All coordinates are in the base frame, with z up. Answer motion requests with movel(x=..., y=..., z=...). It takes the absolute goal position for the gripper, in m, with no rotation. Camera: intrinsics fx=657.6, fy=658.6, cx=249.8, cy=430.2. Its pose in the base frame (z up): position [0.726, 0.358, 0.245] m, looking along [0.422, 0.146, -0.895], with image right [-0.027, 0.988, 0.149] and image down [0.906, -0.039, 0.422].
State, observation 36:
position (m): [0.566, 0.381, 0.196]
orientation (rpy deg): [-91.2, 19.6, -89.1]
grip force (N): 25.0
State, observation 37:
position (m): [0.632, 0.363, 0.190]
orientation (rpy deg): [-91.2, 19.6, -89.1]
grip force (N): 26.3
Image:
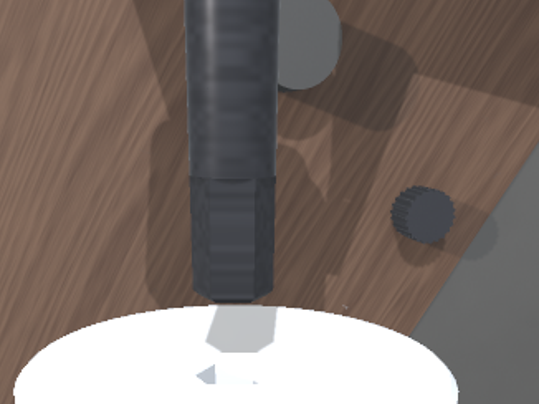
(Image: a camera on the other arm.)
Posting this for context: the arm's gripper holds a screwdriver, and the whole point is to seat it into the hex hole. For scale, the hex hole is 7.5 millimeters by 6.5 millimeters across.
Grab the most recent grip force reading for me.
26.3 N
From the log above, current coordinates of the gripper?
[0.632, 0.363, 0.190]
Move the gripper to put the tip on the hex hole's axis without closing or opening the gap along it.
movel(x=0.632, y=0.363, z=0.190)
